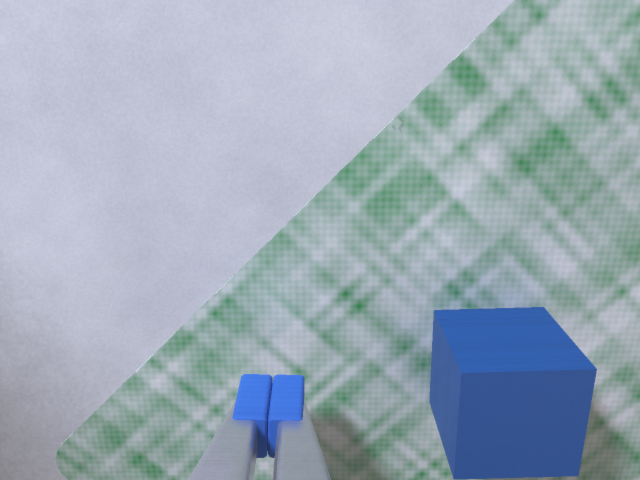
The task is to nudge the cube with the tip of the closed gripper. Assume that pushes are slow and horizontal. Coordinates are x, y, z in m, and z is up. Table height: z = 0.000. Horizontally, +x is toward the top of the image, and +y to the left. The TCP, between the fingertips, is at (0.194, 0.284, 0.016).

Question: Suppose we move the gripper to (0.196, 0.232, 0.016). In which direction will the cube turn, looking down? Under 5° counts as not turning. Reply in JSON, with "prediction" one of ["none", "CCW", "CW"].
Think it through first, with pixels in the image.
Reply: The push goes from (273, 392) to (456, 385).
In the image, it goes mostly right.
The center of mass is at (501, 387).
The push's line passes through the center of mass.
Pushing right, through the center of mass, slides it with almost no turn.
Answer: {"prediction": "none"}
